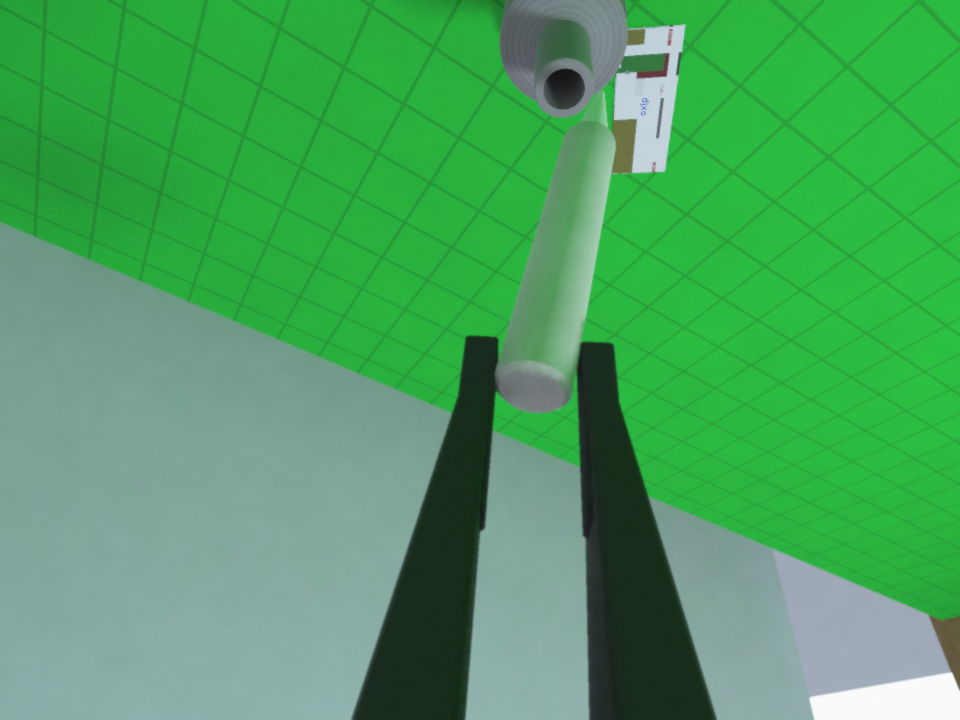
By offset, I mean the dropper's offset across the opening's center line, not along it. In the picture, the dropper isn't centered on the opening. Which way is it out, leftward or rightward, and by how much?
Rightward, 10 mm

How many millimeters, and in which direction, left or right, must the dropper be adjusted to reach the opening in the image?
10 mm, left

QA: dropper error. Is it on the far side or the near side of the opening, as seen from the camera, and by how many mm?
Near side, 1 mm

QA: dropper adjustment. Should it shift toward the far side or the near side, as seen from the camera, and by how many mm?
Far side, 1 mm

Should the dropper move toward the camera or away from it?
away

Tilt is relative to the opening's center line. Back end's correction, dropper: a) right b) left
a

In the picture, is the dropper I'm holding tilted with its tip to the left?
No

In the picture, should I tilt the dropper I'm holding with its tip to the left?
Yes
